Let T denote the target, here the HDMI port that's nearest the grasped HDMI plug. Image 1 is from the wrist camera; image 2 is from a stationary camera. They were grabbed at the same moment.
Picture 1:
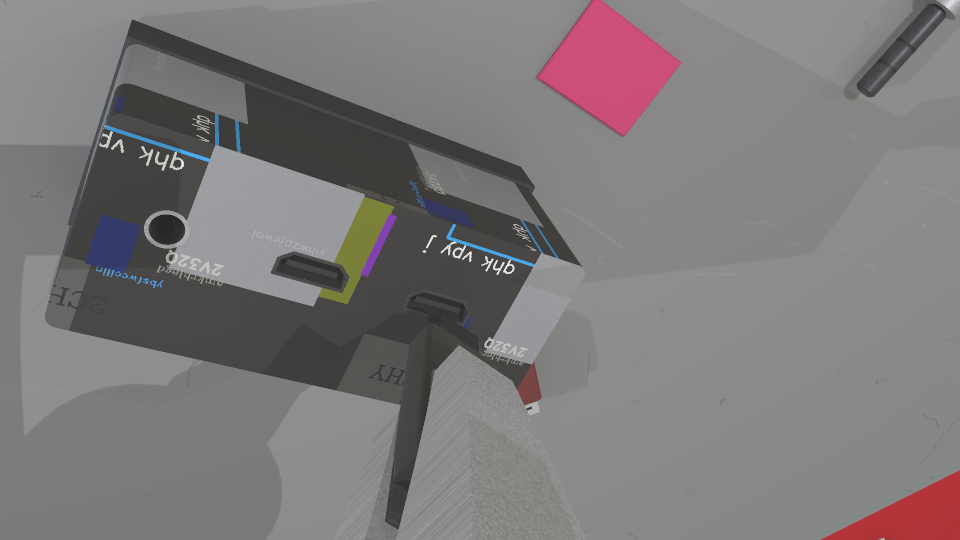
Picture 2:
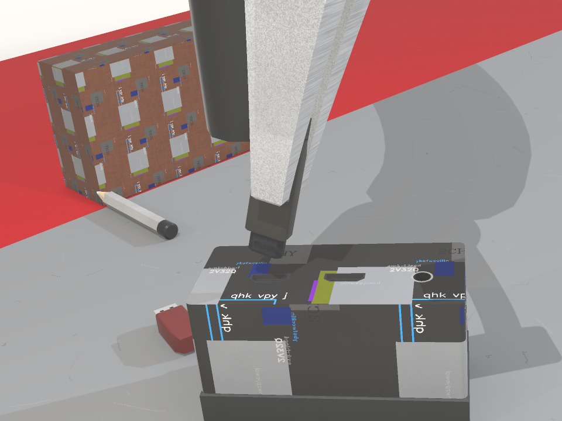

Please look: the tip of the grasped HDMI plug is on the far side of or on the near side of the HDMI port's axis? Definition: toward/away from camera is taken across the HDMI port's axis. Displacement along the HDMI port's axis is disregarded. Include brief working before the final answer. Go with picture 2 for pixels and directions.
Picture 2: tip at (264, 252), HDMI port at (269, 278)
Picture 1: tip at (454, 332), HDMI port at (438, 306)
Let g be the gap along the axis, d the offset away from picture 2's camera, and s the offset to the right in picture 2
s ≈ -0.4 mm
In picture 2 it looks 9.9 mm out along the axis: 0.88 g + 0.48 d = 9.9
In picture 1 it looks 1.0 mm across the axis (right is positive): -0.47 d - 0.88 s = 1.0
Solving: g = 12.0 mm, d = -1.4 mm
Answer: near side

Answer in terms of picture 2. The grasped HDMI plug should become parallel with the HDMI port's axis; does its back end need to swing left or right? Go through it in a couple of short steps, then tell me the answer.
Tip at (264, 252)
20 mm back along its center line: (272, 206)
If it were straight, that would be at (258, 206)
The difference has a component of 13.9 px right
At about 2.64 px/mm, that's 13.9 / 2.64 = 5.3 mm
Its back end leans asin(5.3 / 20) = 15° that way, so its tip points left
Answer: left

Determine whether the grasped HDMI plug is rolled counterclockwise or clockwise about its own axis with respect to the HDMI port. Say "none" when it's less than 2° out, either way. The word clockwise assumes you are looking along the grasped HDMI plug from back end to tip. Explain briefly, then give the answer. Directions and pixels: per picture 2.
Across its tip, its midline runs from (248, 247) to (281, 258)
Matched to the HDMI port, that would run from (247, 248) to (282, 256)
So it's rolled about 12° clockwise
Answer: clockwise
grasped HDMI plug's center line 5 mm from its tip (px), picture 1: (453, 345)
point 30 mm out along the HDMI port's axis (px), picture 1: (471, 390)
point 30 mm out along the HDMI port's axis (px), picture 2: (260, 209)
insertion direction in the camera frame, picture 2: [0.11, 0.90, 0.41]
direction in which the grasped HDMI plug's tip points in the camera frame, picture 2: [-0.15, 0.90, 0.41]
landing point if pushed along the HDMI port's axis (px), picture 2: (268, 279)
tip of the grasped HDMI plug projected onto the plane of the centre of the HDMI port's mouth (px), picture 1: (441, 301)
